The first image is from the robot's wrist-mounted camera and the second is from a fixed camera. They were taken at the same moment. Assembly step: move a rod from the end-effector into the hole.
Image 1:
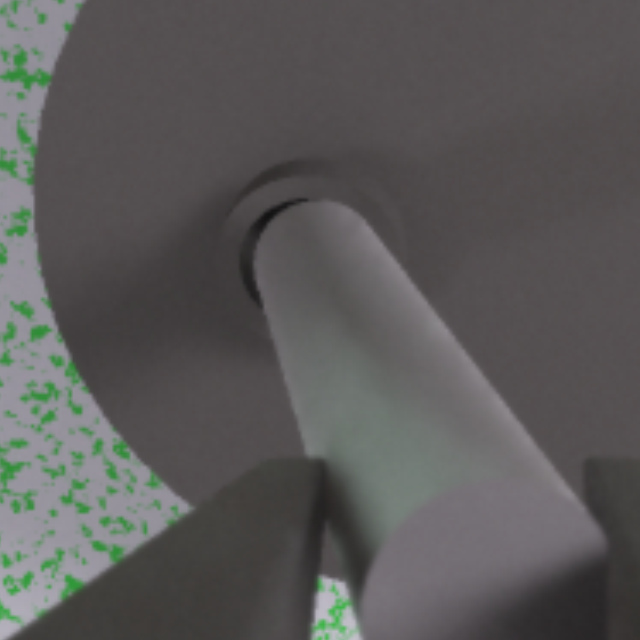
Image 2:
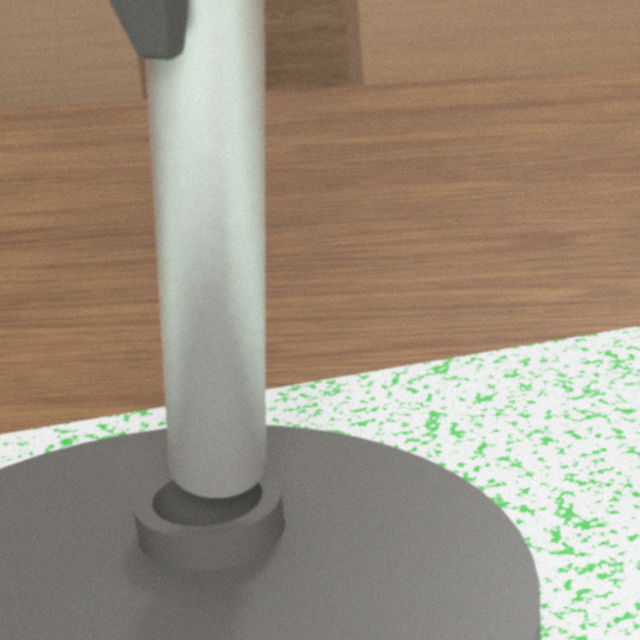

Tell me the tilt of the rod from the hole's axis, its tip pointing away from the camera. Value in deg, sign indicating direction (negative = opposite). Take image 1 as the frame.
14
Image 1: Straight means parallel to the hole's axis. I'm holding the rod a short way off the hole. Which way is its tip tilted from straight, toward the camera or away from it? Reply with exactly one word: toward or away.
away
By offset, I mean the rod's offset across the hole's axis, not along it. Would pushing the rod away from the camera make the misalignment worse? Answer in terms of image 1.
No
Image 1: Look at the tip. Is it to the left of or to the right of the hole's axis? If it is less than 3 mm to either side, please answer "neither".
neither
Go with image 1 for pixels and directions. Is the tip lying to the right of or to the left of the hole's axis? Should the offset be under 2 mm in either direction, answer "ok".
ok
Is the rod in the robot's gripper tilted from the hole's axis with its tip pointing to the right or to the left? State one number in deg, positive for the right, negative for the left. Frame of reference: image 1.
-9
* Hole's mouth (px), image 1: (309, 264)
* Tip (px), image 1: (317, 262)
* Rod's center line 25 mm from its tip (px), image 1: (342, 311)
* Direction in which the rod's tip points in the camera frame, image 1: [-0.20, -0.08, 0.98]
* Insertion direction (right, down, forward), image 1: [0.01, -0.28, 0.96]
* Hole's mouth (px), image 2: (207, 497)
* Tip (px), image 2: (217, 463)
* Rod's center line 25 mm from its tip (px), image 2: (213, 342)
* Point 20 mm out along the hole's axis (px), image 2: (193, 386)
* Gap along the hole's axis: 7.9 mm
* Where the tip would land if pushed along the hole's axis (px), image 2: (222, 506)
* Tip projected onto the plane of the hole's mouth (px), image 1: (323, 236)
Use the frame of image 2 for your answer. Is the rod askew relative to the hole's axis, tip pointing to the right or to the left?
Left
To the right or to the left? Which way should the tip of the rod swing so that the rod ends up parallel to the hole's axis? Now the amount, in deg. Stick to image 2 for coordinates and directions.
Right, 4°
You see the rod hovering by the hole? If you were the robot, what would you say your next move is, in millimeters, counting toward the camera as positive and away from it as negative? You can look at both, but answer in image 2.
-3.5 mm
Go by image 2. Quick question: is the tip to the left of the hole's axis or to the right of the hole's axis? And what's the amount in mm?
Right, 2.3 mm
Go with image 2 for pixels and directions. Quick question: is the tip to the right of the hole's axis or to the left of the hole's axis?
Right
